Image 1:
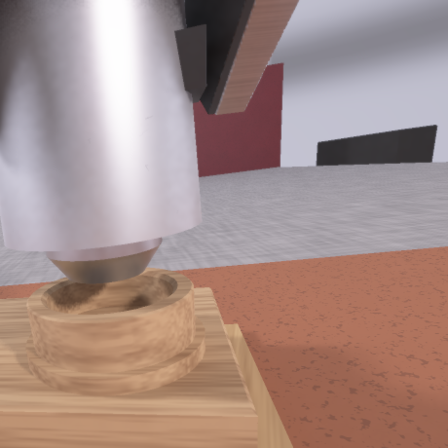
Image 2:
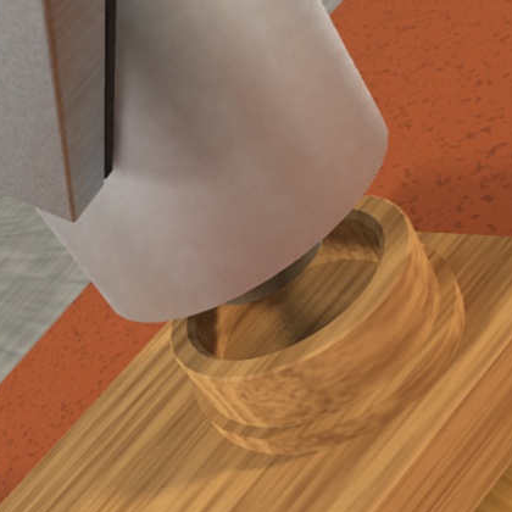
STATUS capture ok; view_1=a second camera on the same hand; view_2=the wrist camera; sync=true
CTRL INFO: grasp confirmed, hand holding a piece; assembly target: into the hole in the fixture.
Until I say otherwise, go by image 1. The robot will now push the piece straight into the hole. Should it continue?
Yes. It's lined up and straight, so push it straight in.
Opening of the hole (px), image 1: (108, 288)
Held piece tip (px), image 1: (106, 271)
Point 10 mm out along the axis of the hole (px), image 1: (103, 245)
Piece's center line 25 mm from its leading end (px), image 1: (92, 155)
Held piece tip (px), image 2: (263, 260)
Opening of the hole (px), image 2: (276, 280)
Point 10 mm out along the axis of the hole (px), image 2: (243, 229)
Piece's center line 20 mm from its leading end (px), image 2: (189, 148)
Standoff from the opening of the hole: 4 mm
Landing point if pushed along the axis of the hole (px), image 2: (276, 280)
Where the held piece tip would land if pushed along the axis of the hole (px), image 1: (108, 288)
